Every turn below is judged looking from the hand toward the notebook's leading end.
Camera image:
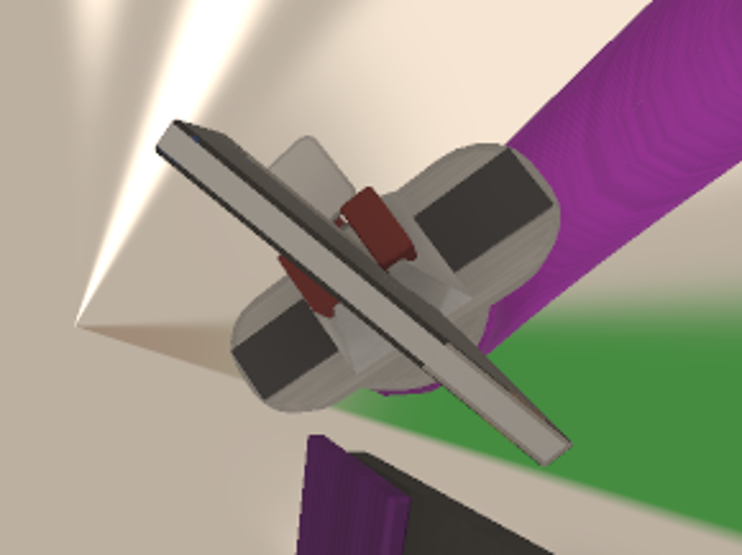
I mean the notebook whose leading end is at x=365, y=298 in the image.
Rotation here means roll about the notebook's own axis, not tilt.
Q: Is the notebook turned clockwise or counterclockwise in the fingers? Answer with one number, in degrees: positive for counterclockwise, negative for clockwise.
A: -13

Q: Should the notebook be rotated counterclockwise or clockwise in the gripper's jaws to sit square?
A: Counterclockwise

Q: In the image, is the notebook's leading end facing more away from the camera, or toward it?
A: Toward
